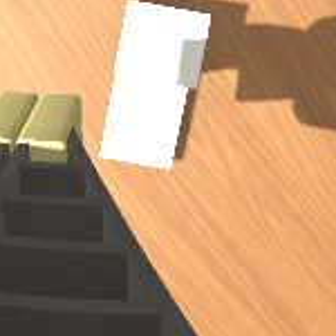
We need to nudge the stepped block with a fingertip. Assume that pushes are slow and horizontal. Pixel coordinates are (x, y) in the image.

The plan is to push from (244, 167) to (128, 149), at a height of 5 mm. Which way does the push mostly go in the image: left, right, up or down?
left

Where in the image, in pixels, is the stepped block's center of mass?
(155, 65)

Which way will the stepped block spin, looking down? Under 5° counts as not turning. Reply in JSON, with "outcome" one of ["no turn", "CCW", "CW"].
{"outcome": "CW"}
